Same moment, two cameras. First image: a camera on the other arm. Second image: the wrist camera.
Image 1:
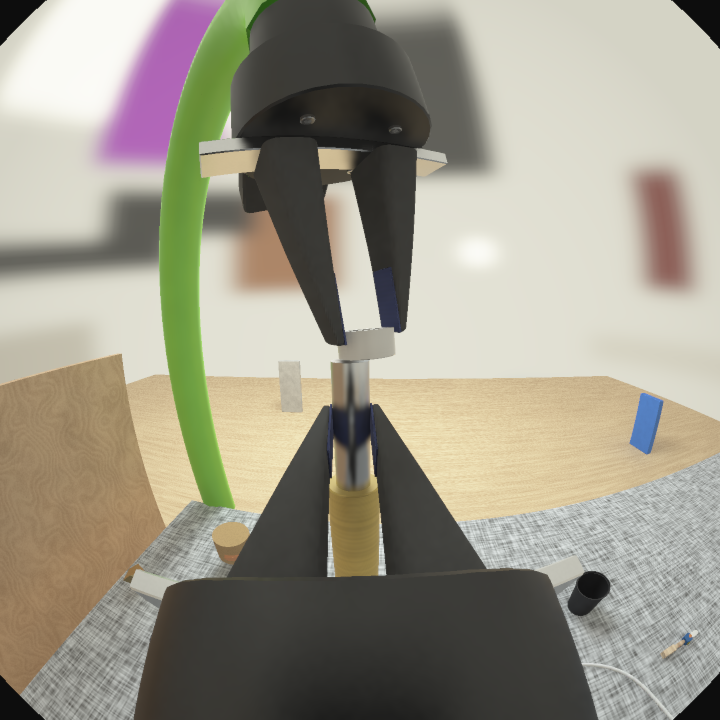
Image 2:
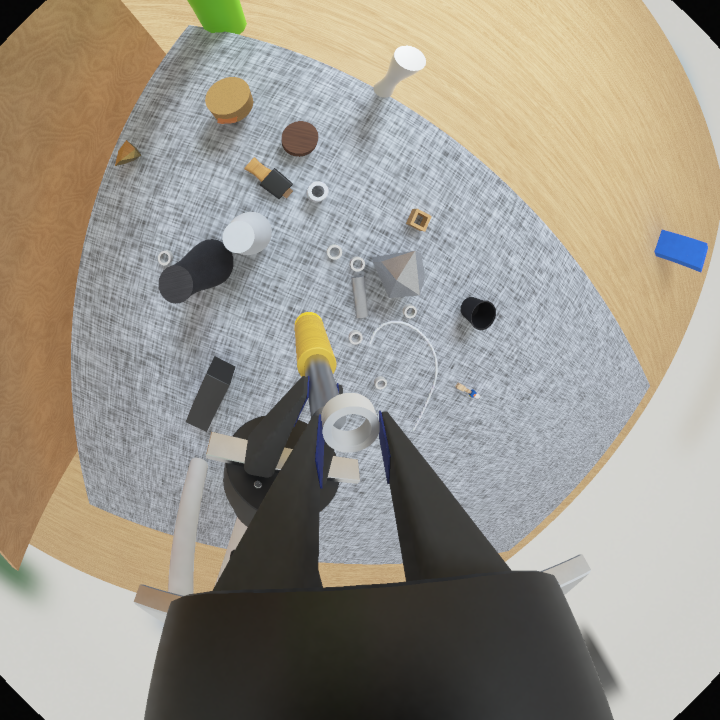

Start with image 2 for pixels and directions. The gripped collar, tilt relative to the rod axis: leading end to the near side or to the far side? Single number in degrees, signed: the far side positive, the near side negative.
2

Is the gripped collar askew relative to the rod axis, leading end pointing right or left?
right

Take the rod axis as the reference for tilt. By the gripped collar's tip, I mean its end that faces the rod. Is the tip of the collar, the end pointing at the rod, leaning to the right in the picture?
Yes

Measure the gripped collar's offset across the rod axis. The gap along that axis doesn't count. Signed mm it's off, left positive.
-8 mm
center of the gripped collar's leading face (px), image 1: (367, 356)
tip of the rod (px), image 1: (349, 360)
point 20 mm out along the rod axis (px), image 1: (348, 306)
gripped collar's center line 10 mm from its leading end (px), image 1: (365, 330)
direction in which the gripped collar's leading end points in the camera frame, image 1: [0.09, 0.99, 0.13]
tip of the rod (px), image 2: (329, 419)
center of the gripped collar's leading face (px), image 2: (348, 415)
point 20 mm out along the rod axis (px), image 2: (336, 452)
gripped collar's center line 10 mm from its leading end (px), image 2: (351, 430)
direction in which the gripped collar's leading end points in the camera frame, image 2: [-0.16, -0.39, 0.91]
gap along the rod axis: 1 mm
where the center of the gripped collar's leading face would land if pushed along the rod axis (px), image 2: (347, 414)
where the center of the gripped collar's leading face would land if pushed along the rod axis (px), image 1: (367, 358)
